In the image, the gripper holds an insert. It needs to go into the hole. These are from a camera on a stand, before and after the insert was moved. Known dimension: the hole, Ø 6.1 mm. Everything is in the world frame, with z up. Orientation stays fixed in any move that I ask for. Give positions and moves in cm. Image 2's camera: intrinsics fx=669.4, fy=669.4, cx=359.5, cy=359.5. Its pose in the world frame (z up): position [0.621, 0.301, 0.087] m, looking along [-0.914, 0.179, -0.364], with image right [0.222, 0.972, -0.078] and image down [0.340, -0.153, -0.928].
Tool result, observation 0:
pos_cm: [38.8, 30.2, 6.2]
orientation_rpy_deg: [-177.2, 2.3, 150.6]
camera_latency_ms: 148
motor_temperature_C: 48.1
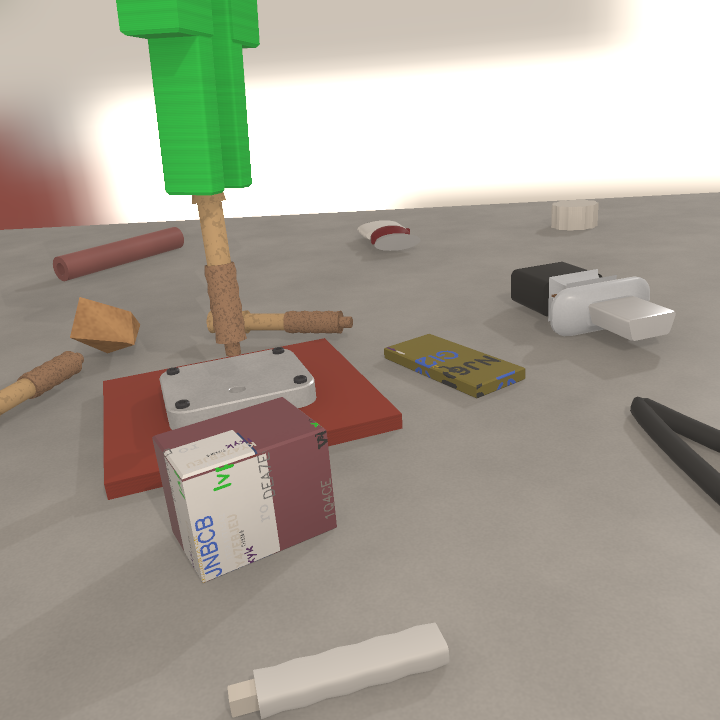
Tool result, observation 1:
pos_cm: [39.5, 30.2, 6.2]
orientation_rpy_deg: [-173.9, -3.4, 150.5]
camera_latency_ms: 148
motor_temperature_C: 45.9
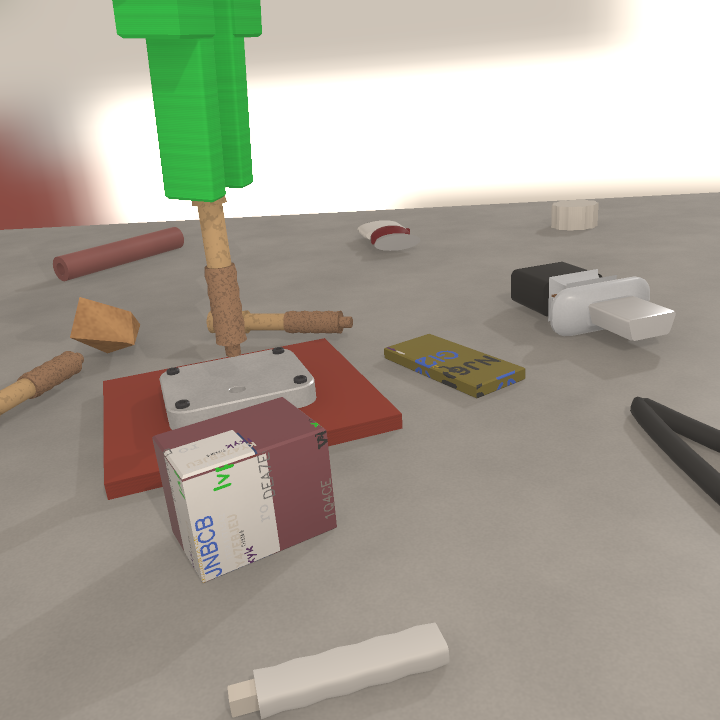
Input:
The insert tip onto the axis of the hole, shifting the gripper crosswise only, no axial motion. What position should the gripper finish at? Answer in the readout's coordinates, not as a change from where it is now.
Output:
[39.7, 30.1, 6.2]

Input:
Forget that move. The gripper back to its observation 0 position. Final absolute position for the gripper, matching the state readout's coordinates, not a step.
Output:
[38.8, 30.2, 6.2]
